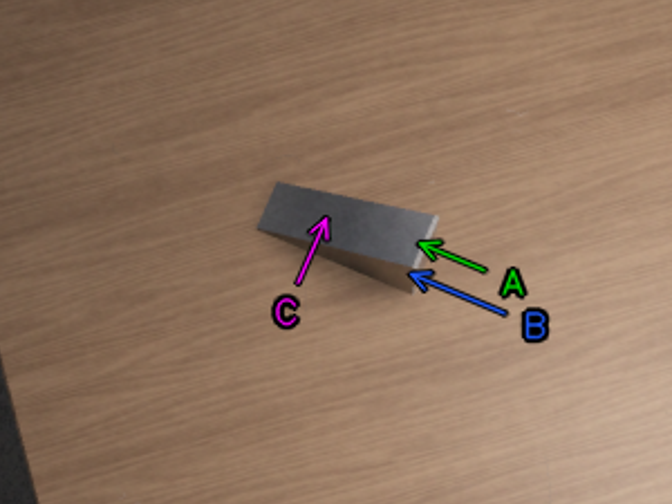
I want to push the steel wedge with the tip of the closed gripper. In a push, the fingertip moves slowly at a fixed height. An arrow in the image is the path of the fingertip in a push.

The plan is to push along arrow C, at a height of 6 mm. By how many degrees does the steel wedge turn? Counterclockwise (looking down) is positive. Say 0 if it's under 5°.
-30
